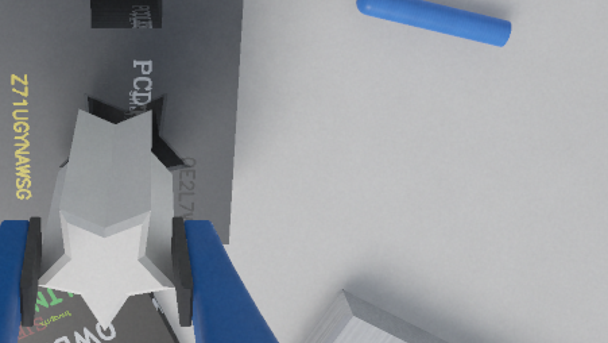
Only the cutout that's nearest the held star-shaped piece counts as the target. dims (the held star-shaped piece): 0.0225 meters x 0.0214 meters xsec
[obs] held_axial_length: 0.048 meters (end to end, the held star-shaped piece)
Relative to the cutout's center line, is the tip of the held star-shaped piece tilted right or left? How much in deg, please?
Right, 2 degrees
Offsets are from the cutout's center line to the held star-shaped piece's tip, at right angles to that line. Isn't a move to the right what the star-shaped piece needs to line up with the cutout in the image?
Yes
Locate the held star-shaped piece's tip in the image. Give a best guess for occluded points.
(115, 154)
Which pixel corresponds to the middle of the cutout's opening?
(125, 146)
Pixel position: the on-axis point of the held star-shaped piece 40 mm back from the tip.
(106, 245)
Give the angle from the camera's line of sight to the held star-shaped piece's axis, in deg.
22 degrees
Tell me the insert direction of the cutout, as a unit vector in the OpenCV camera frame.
[0.00, -0.45, 0.89]
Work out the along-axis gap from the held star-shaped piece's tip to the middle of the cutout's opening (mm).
3.4 mm
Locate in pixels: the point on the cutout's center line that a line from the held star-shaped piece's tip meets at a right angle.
(125, 153)
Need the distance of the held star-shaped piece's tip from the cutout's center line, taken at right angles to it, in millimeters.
2.0 mm
